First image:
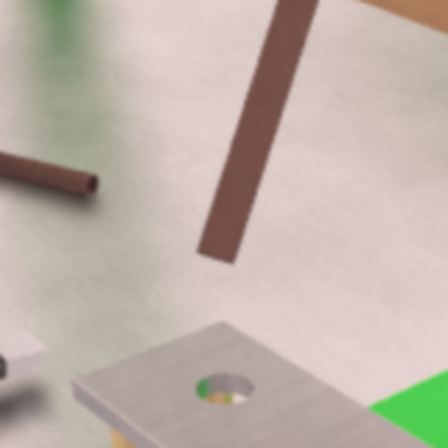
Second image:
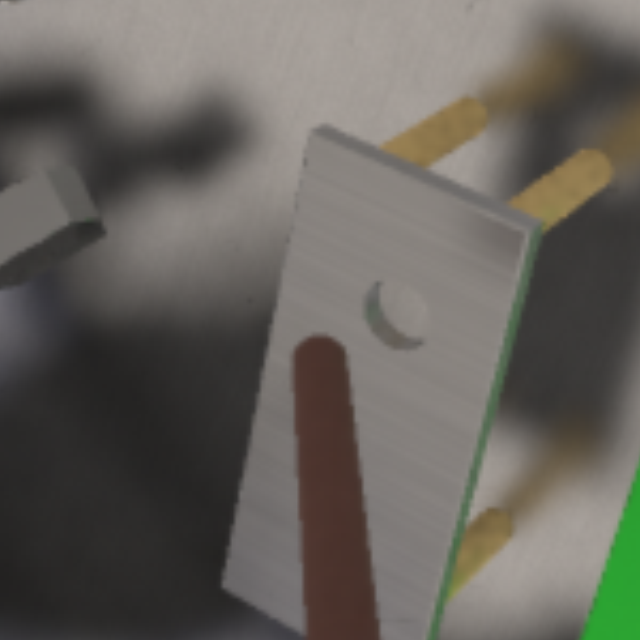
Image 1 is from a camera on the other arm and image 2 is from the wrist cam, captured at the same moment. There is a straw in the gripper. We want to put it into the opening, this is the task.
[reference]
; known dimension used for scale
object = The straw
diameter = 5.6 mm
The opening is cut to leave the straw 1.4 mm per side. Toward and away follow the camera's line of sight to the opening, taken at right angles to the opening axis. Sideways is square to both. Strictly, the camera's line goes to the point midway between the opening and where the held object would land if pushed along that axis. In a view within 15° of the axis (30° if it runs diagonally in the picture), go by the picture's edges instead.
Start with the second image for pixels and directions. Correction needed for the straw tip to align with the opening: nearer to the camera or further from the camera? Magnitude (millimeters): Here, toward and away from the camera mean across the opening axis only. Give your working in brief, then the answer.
The second image: tip at (319, 360), opening at (396, 315)
The first image: tip at (215, 258), opening at (224, 388)
Let g be the gap along the axis, d the offset away from the second image's camera, and s the offset downward in the second image
s ≈ -0.9 mm
In the second image it looks 8.9 mm out along the axis: 0.62 g + 0.78 d = 8.9
In the first image it looks 17.8 mm out along the axis: 0.85 g - 0.53 d + 0.03 s = 17.8
Solving: g = 18.8 mm, d = -3.5 mm
Answer: 3.5 mm further
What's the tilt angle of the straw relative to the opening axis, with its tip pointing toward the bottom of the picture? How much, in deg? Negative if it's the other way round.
-20
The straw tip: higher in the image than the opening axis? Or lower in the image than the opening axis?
higher
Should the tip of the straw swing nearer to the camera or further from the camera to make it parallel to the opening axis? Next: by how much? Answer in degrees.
28° nearer
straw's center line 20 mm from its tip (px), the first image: (259, 121)
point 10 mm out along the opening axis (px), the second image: (349, 350)
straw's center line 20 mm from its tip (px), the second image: (327, 449)
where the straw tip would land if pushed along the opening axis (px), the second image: (412, 293)
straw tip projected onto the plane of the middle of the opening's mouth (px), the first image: (216, 375)
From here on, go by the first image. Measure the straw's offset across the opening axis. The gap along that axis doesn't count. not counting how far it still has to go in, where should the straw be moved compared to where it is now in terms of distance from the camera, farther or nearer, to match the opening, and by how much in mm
nearer, 3.5 mm
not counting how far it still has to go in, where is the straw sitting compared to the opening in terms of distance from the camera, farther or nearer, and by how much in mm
farther, 3.5 mm
